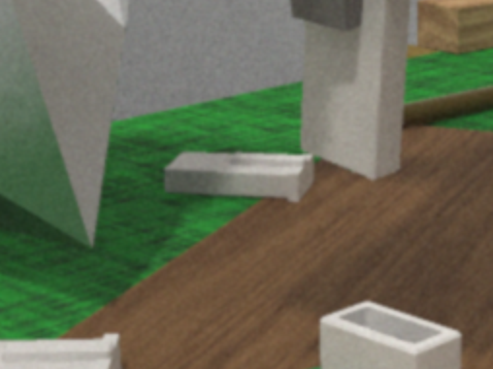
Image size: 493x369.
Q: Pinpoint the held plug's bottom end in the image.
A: (349, 160)
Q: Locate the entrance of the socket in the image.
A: (389, 324)
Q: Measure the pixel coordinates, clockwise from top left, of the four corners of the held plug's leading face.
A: (298, 150), (326, 140), (400, 171), (373, 181)
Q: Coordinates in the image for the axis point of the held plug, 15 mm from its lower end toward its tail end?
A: (355, 46)
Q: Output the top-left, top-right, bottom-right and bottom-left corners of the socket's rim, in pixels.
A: (336, 317), (367, 306), (444, 332), (414, 344)
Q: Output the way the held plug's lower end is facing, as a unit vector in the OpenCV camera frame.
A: [-0.06, 0.89, 0.46]
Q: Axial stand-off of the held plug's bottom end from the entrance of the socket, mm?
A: 21.1 mm
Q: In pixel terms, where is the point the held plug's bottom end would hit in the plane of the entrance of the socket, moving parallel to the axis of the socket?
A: (350, 317)
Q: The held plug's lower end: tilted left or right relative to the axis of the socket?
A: Left
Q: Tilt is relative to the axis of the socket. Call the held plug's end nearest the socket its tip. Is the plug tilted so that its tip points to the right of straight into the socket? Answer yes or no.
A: no
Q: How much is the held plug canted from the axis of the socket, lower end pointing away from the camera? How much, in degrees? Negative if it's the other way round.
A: 7.2
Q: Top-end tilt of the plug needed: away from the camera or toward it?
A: The top end needs tilting 7.2° away from the camera.
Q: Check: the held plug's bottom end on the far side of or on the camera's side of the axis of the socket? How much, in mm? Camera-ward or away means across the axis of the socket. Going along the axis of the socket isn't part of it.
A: Far side, 2.7 mm
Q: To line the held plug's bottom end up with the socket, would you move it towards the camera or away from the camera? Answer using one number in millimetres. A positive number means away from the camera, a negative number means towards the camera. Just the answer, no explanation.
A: -2.7
